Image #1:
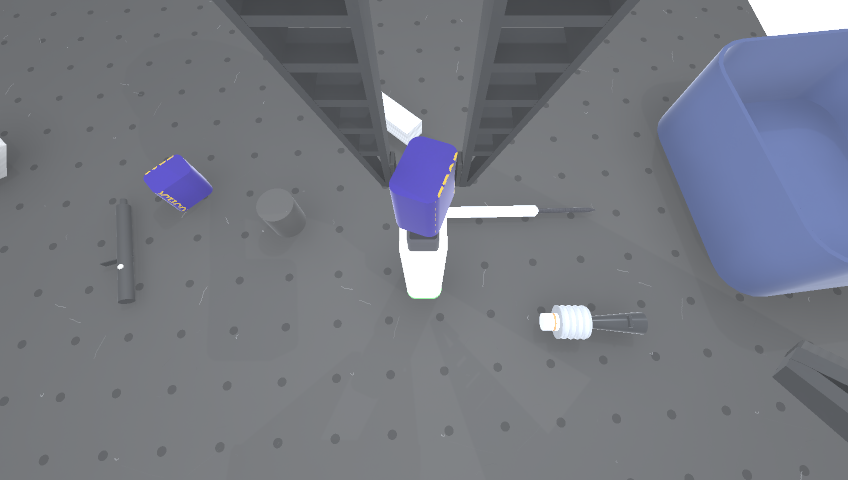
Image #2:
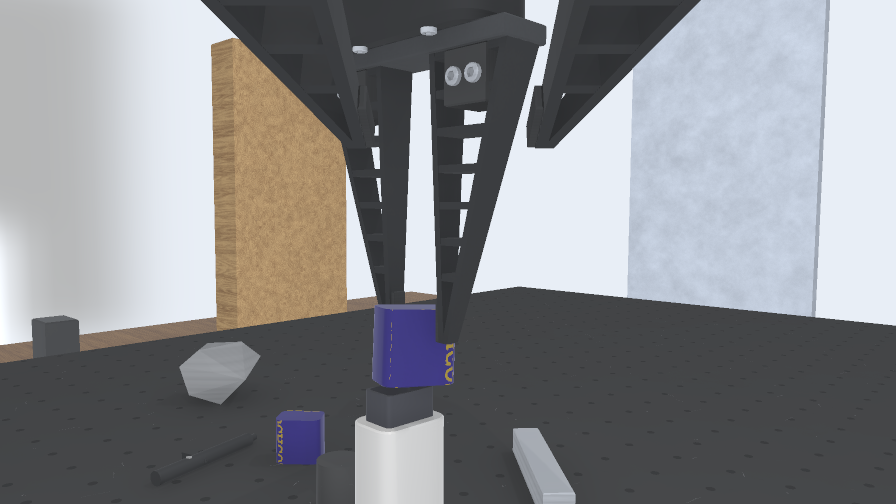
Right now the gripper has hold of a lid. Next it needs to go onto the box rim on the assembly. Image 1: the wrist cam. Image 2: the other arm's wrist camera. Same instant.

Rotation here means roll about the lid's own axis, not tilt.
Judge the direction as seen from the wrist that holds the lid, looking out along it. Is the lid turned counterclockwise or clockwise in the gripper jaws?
clockwise
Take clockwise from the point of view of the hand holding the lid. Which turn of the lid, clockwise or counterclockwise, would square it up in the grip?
counterclockwise
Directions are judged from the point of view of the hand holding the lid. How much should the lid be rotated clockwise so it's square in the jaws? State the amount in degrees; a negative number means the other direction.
-21
